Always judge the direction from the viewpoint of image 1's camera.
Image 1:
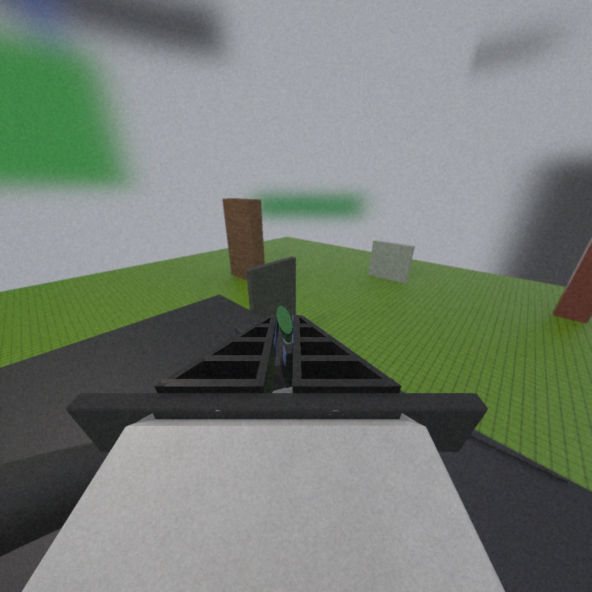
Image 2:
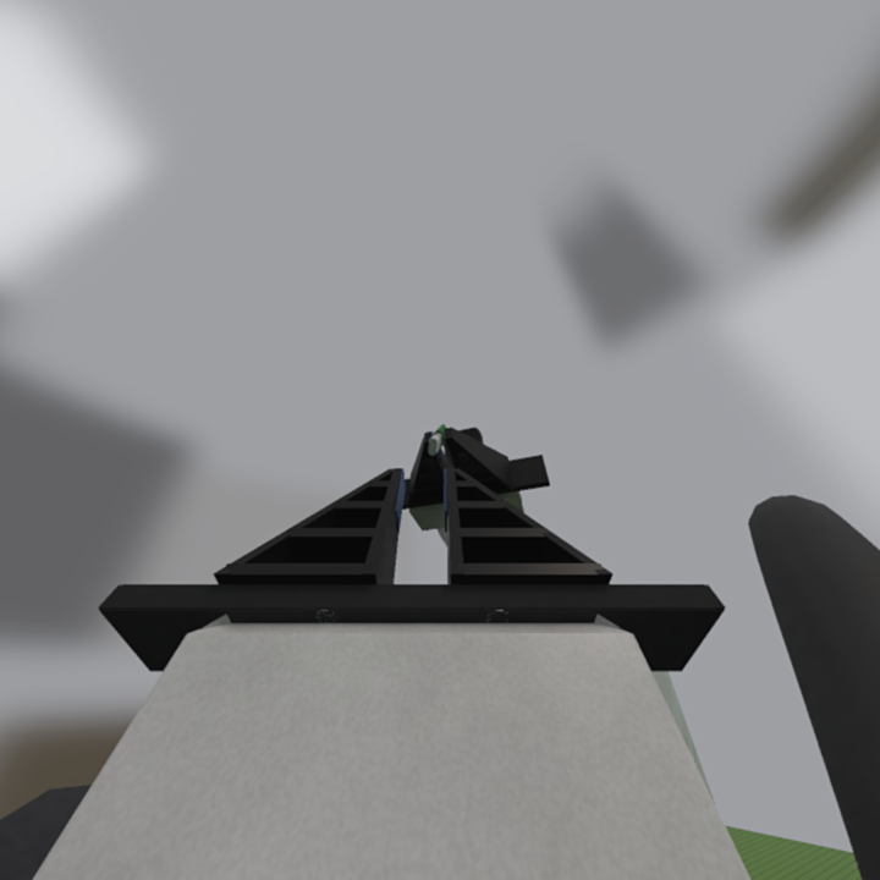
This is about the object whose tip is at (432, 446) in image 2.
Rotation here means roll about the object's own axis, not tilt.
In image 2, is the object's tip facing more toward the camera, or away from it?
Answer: toward
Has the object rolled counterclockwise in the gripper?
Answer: yes
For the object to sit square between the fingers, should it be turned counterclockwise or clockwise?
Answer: clockwise
